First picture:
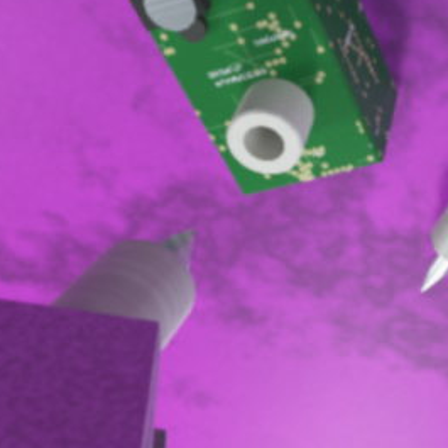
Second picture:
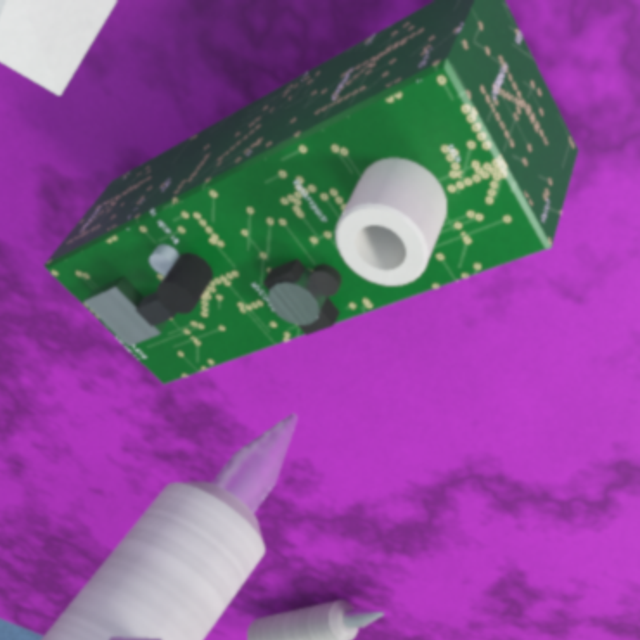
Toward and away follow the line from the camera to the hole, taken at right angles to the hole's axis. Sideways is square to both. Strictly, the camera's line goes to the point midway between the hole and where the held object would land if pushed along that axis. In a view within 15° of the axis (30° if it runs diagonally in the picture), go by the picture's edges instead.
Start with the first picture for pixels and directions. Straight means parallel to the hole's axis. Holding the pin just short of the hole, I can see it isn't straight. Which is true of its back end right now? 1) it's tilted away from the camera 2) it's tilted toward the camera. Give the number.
2
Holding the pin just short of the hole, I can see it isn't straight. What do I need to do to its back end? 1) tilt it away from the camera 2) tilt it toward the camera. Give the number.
1
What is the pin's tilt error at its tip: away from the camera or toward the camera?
The tip is off by 12° away from the camera.
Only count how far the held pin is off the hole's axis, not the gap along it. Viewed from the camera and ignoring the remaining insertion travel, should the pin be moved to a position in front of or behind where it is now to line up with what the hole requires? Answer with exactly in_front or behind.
behind
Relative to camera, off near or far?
Near
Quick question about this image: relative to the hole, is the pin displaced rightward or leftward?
It's displaced leftward.
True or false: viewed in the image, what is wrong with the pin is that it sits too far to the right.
False
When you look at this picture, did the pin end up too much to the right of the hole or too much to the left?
left
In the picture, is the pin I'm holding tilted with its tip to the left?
No
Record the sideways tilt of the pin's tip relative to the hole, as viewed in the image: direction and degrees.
Right, 8°
